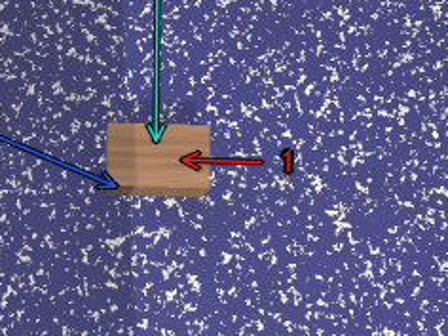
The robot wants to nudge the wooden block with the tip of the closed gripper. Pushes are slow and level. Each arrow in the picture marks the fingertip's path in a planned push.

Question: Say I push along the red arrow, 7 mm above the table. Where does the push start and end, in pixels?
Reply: From (261, 162) to (183, 160)

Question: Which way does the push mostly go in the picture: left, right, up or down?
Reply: left

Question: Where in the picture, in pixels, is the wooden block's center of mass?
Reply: (155, 160)

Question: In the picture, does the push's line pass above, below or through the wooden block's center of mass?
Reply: Through it

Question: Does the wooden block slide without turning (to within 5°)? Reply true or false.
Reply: true
